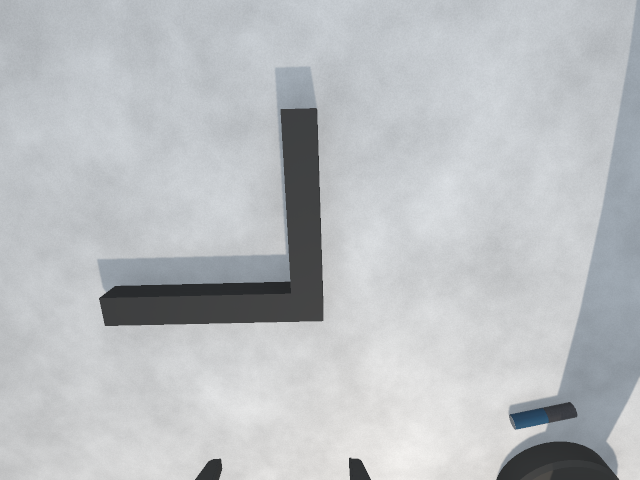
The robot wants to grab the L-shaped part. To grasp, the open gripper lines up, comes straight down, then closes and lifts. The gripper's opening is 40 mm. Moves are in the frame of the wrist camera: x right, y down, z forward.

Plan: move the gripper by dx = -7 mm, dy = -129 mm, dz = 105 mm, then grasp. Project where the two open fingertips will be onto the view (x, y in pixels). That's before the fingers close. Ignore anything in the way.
[255, 139] and [323, 138]

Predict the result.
It's held firmly, and lifts cleanly.
